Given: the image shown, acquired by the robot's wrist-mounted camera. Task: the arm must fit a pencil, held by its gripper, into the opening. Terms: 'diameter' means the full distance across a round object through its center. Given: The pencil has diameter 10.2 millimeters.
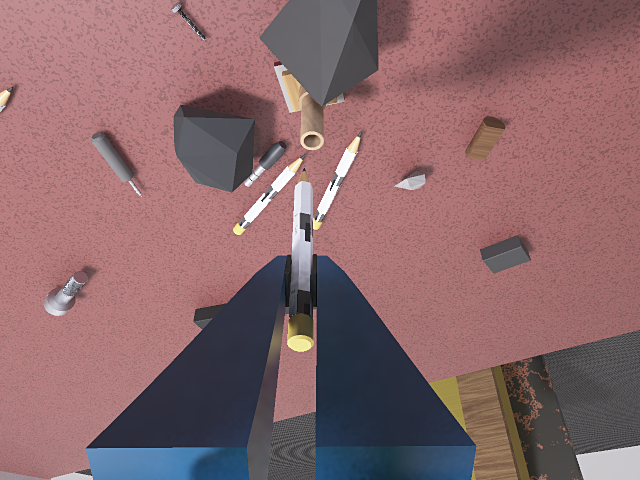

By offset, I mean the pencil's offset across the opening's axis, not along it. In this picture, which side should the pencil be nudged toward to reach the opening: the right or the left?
It should be nudged toward the right.

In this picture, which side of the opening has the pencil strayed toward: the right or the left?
It has strayed toward the left.

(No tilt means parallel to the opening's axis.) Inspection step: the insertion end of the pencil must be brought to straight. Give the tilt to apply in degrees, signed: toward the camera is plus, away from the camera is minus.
10°

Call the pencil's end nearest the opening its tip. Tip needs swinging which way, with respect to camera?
Toward the camera.

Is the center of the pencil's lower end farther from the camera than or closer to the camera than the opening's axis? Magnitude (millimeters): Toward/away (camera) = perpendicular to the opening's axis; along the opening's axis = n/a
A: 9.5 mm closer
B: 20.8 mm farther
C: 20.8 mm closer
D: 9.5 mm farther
A

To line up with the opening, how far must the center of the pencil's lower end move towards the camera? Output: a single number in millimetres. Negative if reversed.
-9.5
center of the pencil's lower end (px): (304, 168)
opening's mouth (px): (312, 141)
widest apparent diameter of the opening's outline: 17 px
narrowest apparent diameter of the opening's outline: 13 px
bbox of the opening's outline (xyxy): [303, 134, 320, 147]
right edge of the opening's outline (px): (320, 141)
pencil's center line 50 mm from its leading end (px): (303, 224)
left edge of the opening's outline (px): (303, 141)
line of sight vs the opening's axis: 40°
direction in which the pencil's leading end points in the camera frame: [-0.01, -0.67, 0.74]
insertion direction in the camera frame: [-0.01, -0.78, 0.62]
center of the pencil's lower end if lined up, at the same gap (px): (312, 180)
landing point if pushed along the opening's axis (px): (305, 129)
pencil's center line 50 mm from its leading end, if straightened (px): (302, 236)
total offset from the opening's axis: 10.5 mm
